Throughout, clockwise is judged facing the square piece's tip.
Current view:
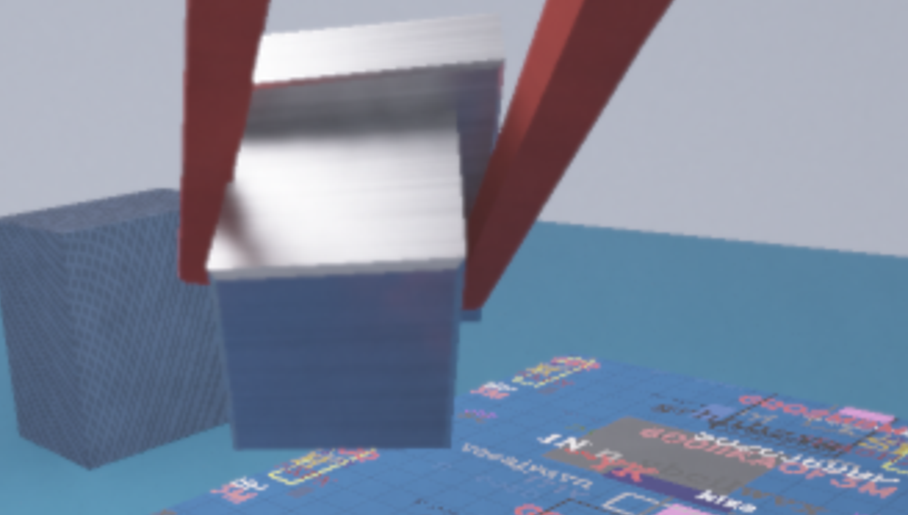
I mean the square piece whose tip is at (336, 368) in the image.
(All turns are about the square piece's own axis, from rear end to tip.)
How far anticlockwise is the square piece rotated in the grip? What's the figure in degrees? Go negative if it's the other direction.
+16.3
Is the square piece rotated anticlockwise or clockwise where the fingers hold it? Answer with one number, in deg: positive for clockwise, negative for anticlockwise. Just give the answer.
-16.3
